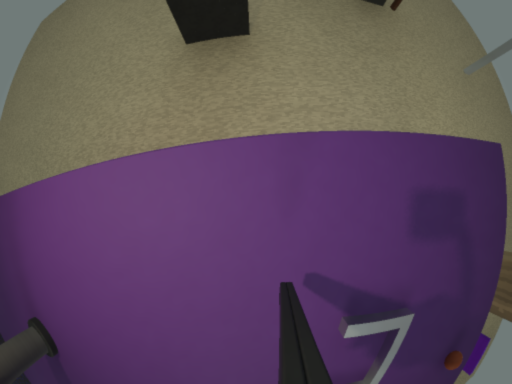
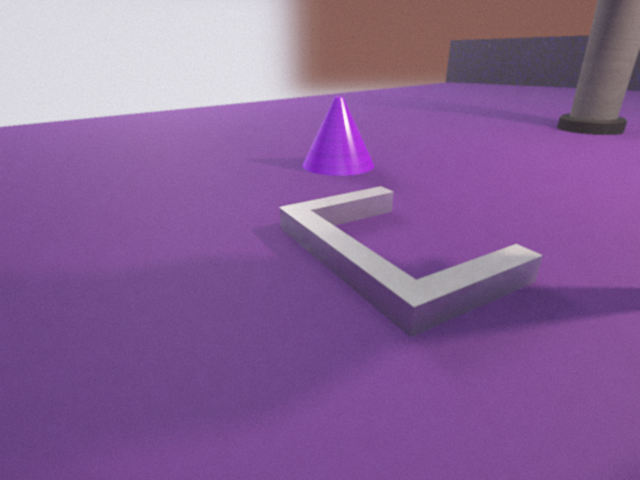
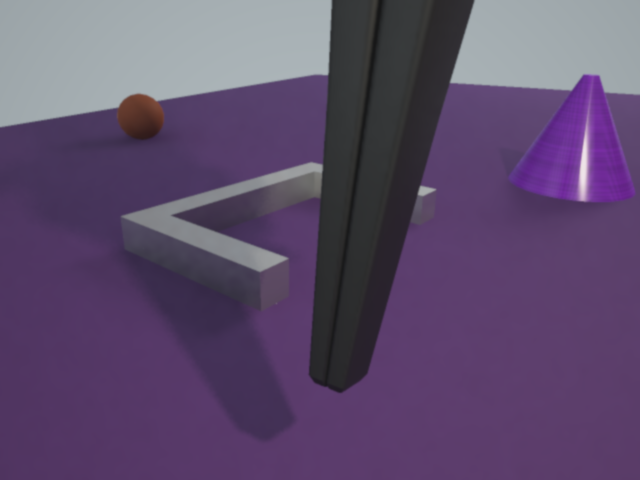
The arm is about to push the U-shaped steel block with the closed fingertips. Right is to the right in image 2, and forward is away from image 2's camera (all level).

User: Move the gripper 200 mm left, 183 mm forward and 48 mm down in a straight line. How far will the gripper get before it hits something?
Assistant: About 165 mm
